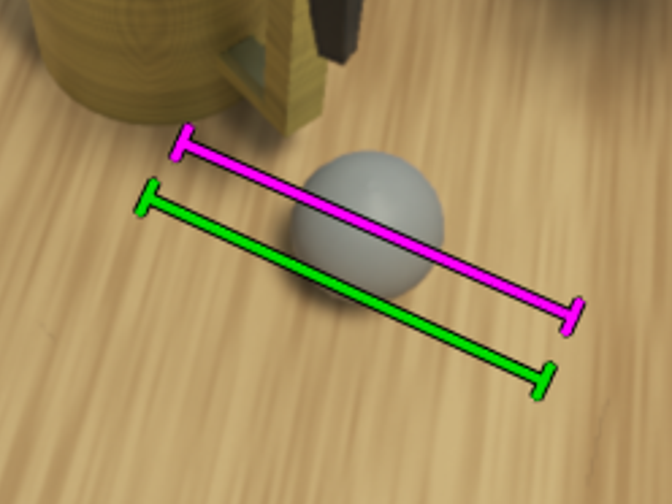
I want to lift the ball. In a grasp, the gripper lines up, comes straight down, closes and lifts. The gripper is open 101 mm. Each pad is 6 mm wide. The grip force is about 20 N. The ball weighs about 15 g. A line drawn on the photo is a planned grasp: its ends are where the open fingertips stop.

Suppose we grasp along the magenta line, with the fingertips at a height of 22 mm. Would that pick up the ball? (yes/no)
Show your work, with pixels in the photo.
Open fingertips: (181, 142) and (572, 316)
Way in: clear.
The fingers overlap it by 15 mm from their tips.
Width at the pads: 35 mm
Once gripped, the pads press on it about 10° from head-on.
Weight: about 15 g
Center of mass: (366, 227), 2 mm horizontally from the middle of where it's gripped
The pads can hold that.
Answer: yes
